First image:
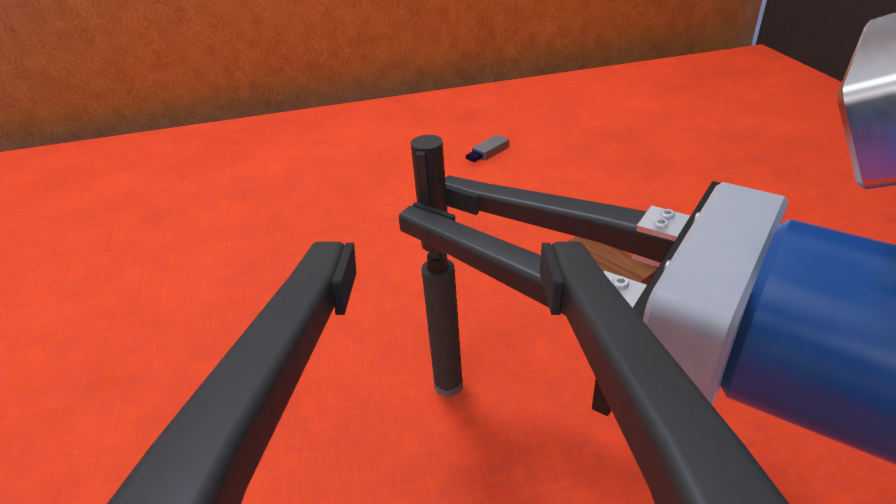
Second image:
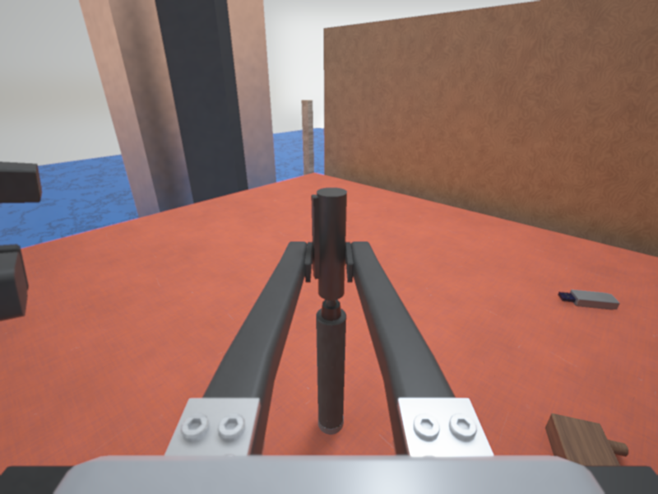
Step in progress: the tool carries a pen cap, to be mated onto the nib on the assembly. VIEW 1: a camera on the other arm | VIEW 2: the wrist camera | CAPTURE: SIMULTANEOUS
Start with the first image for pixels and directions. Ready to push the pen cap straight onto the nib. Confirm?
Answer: Yes. It's lined up and straight, so guide it straight on.
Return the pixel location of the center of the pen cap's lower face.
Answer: [435, 244]
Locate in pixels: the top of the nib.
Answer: [436, 247]
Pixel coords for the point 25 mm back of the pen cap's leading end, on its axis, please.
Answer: [431, 201]
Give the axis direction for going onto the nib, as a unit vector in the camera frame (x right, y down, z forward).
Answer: [0.06, 0.80, 0.60]
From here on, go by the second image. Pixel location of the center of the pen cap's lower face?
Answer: [331, 293]
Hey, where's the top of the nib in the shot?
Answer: [331, 296]
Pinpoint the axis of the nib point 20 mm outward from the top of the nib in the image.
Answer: [331, 264]
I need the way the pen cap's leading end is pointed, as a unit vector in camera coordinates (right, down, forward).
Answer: [0.00, 0.89, 0.45]
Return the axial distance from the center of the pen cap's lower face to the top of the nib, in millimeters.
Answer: 2.2 mm
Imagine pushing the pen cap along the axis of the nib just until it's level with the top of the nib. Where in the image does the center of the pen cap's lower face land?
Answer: [331, 296]
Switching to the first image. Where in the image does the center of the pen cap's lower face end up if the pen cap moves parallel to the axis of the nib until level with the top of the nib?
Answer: [436, 247]
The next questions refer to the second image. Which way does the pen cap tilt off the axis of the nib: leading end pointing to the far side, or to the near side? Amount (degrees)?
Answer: 0.0°
